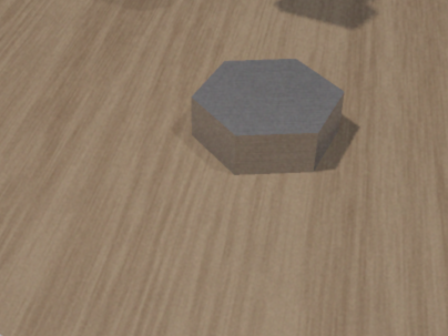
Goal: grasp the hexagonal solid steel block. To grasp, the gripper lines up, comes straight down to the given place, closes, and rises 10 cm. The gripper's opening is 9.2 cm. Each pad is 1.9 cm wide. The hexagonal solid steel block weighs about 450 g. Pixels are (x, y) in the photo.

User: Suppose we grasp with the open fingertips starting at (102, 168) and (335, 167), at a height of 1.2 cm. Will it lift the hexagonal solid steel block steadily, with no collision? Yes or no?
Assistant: No
